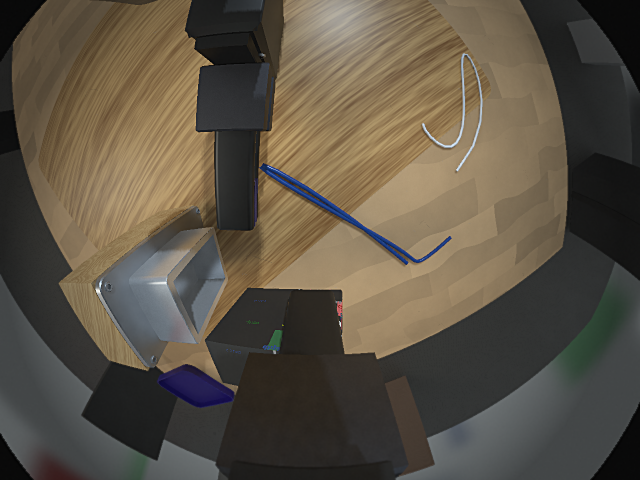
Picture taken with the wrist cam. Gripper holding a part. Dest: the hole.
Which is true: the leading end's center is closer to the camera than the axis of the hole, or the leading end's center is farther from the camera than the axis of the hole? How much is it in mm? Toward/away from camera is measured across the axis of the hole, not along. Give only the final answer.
closer, 7 mm
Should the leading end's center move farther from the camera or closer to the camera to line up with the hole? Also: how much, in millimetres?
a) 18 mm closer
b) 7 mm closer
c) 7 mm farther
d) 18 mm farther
c
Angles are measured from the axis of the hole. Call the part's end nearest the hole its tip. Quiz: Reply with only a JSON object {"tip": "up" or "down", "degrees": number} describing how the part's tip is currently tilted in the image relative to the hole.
{"tip": "up", "degrees": 5.6}
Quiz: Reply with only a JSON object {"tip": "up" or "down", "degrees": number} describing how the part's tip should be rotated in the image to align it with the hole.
{"tip": "down", "degrees": 5.6}
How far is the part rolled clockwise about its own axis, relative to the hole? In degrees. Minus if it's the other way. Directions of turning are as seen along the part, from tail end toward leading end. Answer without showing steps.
8.8
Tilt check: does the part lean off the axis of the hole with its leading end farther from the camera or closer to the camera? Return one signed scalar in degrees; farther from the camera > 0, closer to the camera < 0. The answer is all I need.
7.4
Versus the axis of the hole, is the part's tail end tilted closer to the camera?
yes
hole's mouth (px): [204, 279]
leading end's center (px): [233, 331]
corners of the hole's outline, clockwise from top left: [213, 234], [225, 278], [198, 334], [173, 281]
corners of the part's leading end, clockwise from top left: [246, 289], [253, 325], [221, 380], [204, 340]
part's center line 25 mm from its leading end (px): [273, 335]
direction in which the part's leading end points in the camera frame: [-0.99, 0.02, 0.15]
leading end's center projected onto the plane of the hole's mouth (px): [202, 330]
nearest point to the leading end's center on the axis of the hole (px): [234, 278]
